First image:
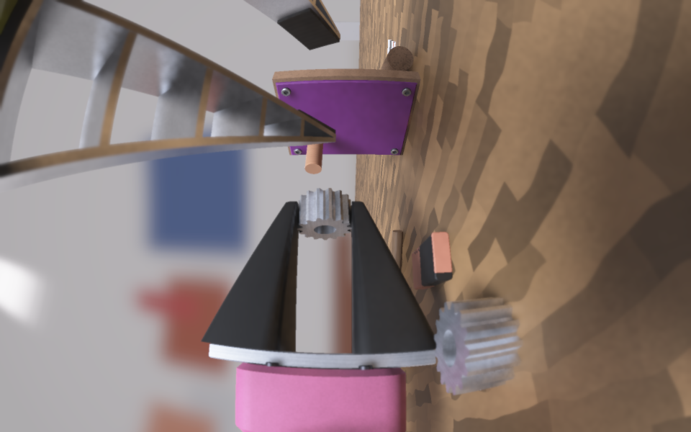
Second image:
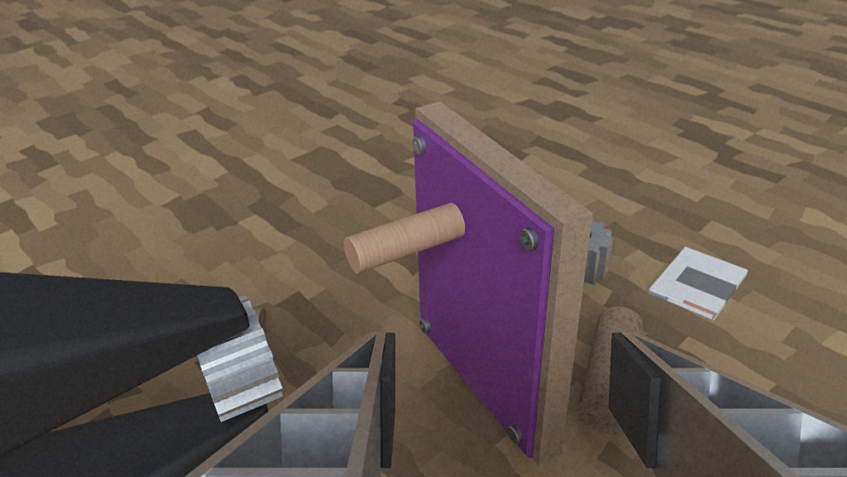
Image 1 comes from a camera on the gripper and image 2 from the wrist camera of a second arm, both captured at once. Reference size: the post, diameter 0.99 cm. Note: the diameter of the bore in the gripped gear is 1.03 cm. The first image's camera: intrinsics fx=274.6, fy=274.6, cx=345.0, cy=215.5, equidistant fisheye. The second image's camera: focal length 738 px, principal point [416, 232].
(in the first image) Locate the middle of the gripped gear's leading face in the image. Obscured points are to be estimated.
[324, 201]
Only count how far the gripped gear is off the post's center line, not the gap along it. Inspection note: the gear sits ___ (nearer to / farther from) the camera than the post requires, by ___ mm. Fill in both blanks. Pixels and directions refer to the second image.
Nearer to, 3 mm
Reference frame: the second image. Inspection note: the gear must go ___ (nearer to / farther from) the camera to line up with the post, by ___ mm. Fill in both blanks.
Farther from, 3 mm
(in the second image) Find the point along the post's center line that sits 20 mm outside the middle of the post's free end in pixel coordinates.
[278, 280]
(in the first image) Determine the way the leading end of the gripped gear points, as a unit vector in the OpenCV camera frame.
[-0.05, -0.90, 0.44]
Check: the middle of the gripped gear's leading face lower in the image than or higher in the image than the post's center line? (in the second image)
lower
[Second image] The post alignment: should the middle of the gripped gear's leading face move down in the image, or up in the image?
up
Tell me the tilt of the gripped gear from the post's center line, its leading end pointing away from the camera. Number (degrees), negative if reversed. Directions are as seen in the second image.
-3
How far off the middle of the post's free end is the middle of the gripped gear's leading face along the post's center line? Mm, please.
29 mm
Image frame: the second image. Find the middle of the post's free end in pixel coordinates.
[351, 255]
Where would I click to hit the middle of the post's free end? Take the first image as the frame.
[313, 169]
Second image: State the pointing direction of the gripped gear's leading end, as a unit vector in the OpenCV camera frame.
[0.89, -0.32, 0.33]
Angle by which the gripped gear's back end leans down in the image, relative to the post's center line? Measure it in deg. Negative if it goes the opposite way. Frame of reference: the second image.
1
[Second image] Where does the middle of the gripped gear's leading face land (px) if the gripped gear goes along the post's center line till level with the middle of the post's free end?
[372, 305]
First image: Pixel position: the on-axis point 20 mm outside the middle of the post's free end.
[310, 198]
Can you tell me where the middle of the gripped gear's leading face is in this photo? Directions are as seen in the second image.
[263, 345]
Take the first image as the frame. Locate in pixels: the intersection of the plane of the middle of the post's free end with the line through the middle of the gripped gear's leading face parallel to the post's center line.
[326, 156]
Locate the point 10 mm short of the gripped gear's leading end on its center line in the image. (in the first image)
[324, 220]
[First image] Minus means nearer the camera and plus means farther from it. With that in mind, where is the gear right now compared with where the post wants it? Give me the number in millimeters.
-12 mm
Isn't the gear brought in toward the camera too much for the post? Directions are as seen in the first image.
Yes
